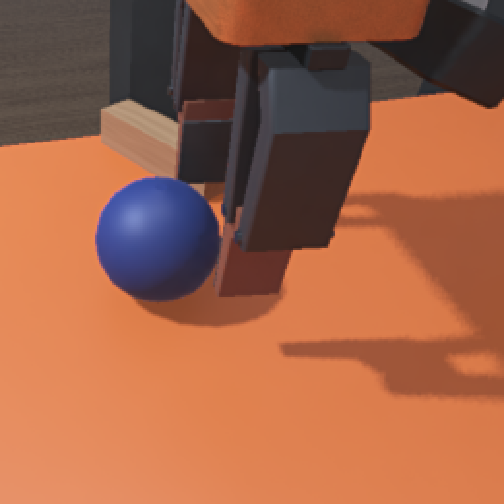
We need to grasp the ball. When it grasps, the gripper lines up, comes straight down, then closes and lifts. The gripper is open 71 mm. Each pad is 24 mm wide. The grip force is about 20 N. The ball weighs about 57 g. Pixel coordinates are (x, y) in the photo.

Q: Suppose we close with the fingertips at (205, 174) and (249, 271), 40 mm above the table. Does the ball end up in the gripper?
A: No
